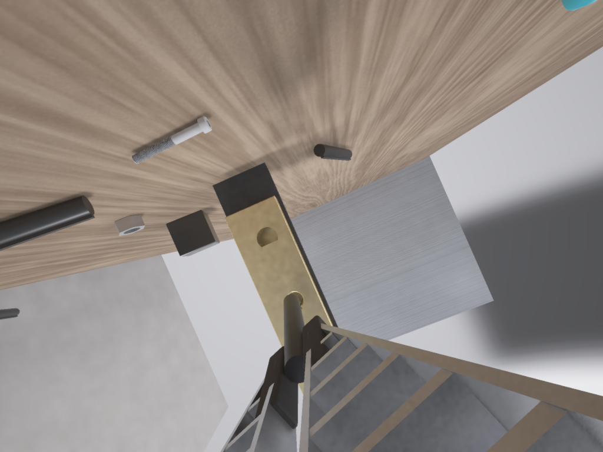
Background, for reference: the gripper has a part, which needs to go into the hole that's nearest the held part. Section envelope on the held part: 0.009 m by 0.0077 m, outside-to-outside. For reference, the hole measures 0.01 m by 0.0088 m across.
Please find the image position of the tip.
(291, 302)
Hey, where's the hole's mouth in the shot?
(295, 300)
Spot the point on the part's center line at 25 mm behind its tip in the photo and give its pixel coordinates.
(293, 321)
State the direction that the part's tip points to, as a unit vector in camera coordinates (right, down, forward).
[-0.07, -0.05, 1.00]
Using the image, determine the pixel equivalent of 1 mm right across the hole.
1.9
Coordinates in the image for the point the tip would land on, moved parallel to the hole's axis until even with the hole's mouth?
(292, 294)
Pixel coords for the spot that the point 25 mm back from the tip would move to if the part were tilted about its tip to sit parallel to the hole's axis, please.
(289, 318)
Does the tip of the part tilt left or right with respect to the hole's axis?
Left
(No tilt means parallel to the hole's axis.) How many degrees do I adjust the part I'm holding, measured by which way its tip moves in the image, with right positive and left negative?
4°
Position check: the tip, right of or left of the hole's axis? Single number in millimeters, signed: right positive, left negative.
-1.3
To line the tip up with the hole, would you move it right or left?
Right
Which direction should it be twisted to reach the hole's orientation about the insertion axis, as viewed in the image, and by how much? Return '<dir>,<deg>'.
clockwise,19
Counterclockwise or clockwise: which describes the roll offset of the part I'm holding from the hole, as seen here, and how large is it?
Counterclockwise, 19°.
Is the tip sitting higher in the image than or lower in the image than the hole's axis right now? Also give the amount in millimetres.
2.9 mm higher
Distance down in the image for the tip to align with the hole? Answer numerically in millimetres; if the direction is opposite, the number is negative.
2.9
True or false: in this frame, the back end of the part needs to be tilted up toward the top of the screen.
True
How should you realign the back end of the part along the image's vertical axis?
Tilt it up
